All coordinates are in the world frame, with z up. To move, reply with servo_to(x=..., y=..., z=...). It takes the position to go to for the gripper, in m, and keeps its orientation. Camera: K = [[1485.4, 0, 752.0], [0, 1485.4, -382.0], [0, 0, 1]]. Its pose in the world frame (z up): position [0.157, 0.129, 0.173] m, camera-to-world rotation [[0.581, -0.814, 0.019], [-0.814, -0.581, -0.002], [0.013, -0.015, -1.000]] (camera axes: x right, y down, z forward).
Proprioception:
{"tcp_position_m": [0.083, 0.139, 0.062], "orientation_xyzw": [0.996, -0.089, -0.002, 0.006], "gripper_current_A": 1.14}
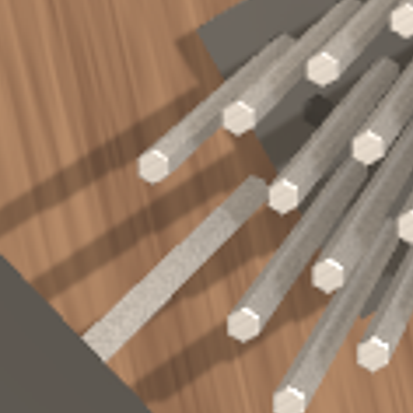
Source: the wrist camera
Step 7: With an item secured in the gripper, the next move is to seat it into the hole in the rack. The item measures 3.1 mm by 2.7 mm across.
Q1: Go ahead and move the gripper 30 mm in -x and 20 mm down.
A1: servo_to(x=0.053, y=0.139, z=0.042)

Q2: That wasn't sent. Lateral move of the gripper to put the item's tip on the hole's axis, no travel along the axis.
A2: servo_to(x=0.083, y=0.140, z=0.062)

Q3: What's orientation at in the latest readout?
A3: [0.996, -0.089, -0.002, 0.006]
